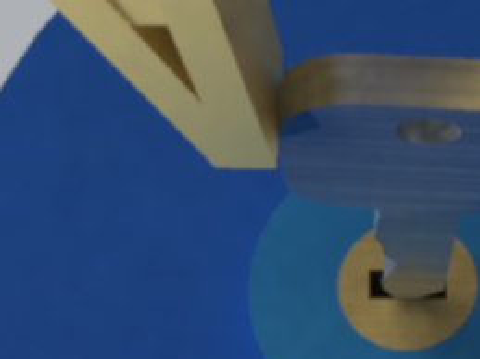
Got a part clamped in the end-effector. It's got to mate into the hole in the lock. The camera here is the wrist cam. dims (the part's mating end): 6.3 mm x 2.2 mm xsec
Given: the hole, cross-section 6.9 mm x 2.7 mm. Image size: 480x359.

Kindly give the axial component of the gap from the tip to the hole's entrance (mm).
1.5
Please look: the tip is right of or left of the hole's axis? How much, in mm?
0.2 mm left
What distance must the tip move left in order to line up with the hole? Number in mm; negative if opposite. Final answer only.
-0.2
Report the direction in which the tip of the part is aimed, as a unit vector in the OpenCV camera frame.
[-0.11, 0.21, 0.97]
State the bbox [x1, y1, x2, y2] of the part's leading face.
[394, 273, 416, 298]
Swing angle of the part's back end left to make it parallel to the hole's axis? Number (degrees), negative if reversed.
5.1
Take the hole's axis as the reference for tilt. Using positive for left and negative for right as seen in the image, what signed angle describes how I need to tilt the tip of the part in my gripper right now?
-5.1°
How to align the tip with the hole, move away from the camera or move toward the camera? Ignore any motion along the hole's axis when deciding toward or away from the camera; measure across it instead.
Away
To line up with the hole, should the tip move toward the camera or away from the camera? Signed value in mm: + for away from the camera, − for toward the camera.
0.7
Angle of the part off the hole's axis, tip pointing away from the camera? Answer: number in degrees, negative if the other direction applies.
6.6
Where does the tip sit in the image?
[405, 285]
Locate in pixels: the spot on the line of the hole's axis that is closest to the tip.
[406, 278]
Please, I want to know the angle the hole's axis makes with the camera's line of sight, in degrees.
22.0
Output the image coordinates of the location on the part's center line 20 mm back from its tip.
[415, 210]
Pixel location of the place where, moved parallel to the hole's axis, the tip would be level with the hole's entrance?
[406, 292]
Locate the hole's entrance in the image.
[407, 284]
